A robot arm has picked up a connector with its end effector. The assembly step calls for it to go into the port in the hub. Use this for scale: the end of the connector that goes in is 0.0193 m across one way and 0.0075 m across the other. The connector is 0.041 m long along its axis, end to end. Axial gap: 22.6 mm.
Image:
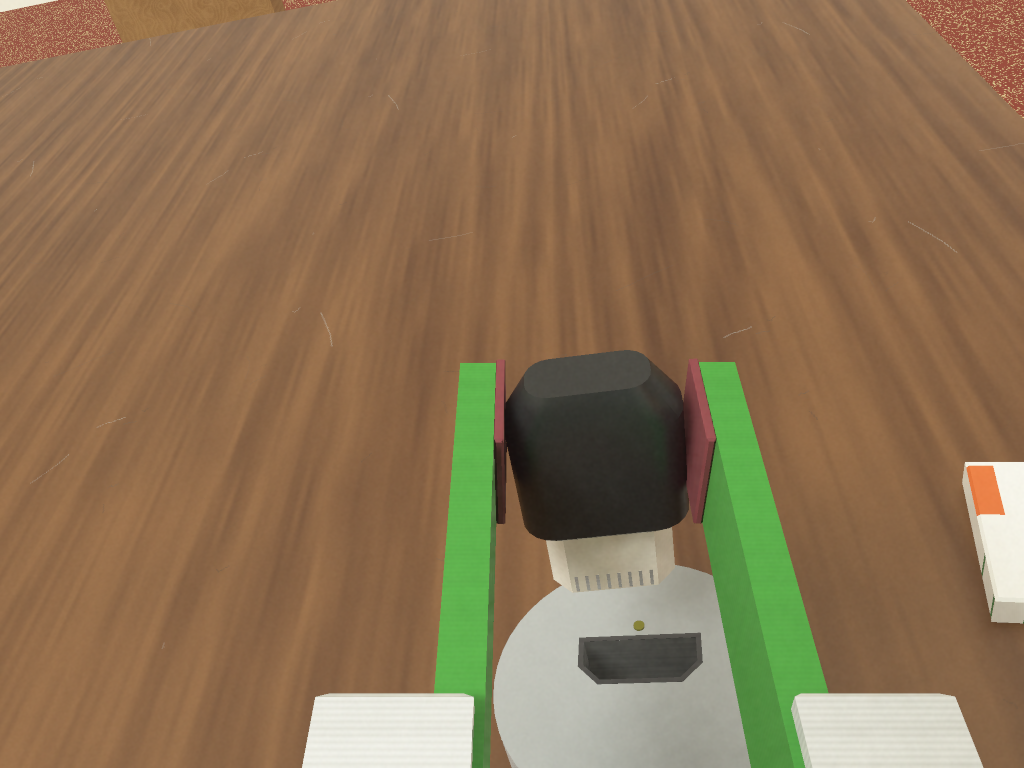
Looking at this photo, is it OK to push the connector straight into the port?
No. Turn the connector 5° clockwise, as seen from its top. Move the connector 1 mm right and 1 mm closer to the camera. Then push it straight in.

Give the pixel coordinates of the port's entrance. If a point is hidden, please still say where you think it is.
[639, 658]

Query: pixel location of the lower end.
[613, 570]

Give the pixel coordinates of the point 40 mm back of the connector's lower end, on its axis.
[587, 376]

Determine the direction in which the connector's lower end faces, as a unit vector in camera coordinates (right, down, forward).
[0.16, 0.77, 0.62]

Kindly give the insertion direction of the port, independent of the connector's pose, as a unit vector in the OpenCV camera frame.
[0.19, 0.77, 0.61]

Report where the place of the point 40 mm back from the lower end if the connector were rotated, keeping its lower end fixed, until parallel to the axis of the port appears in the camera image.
[576, 375]

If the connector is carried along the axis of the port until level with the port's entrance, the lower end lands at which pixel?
[630, 655]

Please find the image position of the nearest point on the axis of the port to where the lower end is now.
[623, 573]

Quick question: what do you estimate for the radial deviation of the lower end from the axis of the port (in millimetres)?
2 mm
